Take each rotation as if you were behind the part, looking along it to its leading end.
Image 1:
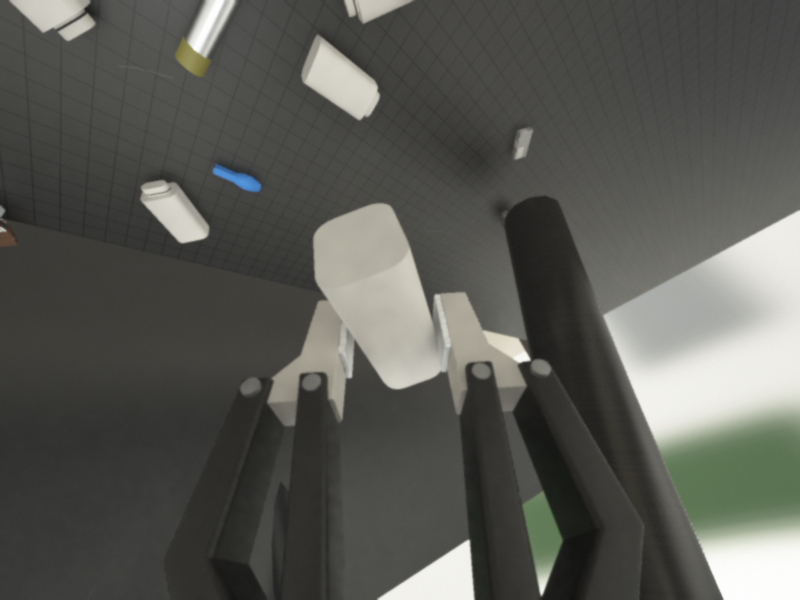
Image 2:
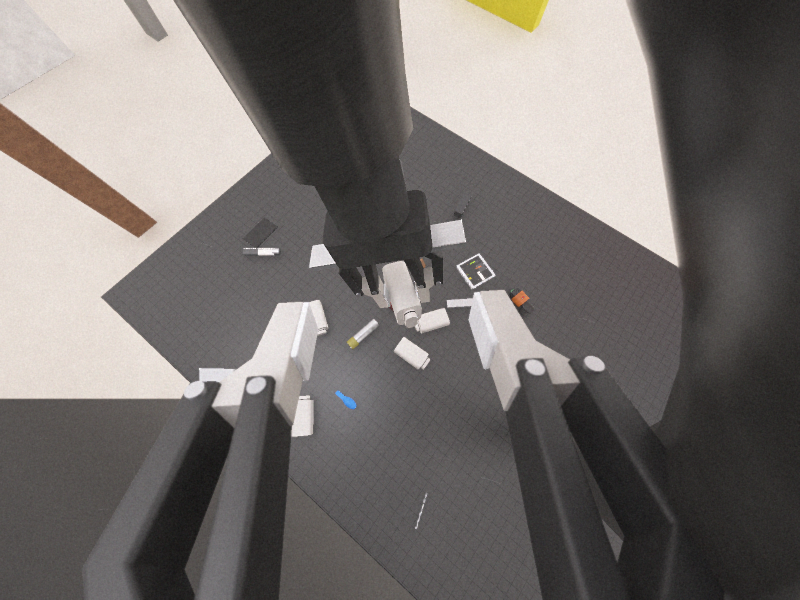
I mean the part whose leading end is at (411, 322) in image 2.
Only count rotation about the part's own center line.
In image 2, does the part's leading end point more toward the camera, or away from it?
Toward

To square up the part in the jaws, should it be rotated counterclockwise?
No
